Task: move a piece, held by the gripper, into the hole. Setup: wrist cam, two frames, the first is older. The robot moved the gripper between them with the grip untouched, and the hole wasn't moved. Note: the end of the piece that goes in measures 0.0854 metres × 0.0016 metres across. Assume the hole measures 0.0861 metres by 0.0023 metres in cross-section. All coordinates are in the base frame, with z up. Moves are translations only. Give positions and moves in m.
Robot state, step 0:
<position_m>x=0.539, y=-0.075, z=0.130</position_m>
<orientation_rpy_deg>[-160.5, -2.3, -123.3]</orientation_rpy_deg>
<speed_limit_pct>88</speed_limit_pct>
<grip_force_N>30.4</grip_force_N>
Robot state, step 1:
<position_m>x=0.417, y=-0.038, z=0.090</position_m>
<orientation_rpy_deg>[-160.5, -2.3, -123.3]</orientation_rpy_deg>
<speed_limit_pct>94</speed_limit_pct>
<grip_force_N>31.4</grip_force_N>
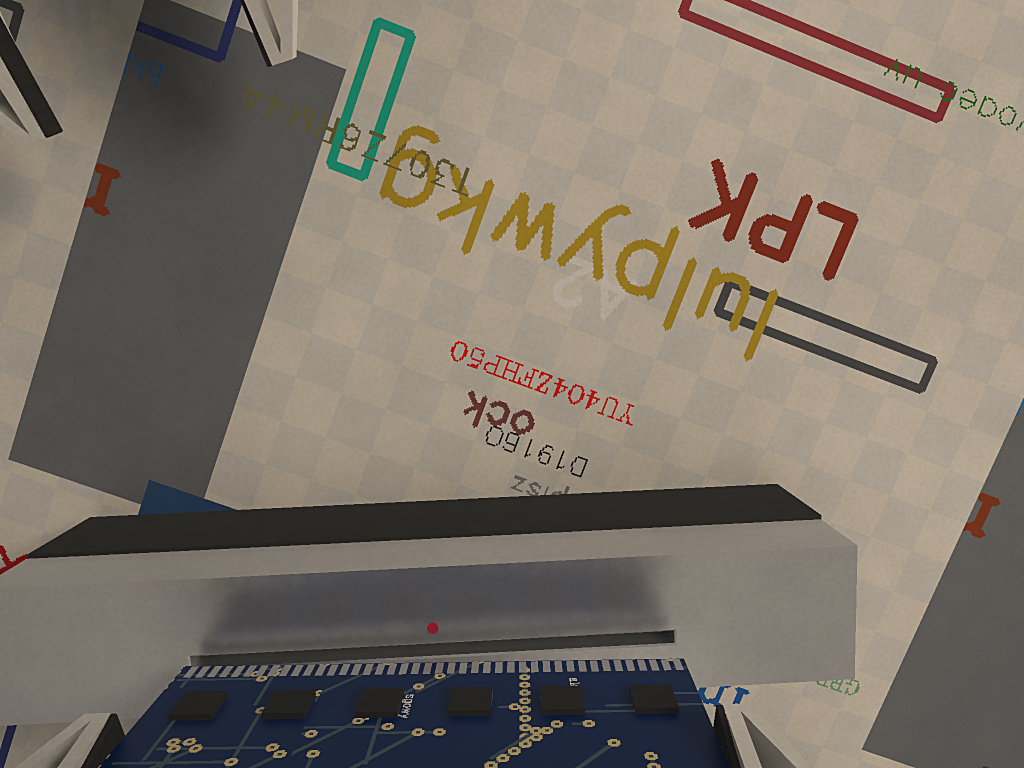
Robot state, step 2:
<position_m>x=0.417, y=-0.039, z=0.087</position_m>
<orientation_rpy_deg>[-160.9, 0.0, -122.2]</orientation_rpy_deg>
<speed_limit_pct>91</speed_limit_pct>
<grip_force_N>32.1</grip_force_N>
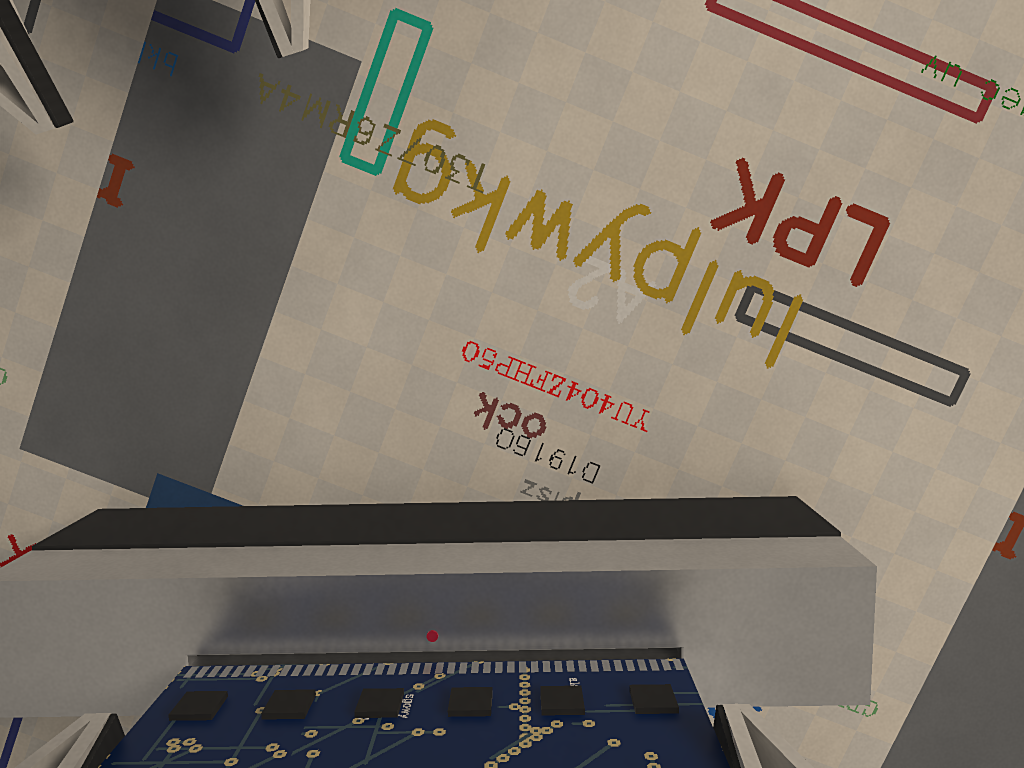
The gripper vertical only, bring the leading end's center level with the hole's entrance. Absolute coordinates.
x=0.417, y=-0.039, z=0.085
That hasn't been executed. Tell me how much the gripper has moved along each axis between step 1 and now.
x=0.000, y=-0.001, z=-0.003
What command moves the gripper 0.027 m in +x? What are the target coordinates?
x=0.444, y=-0.039, z=0.087
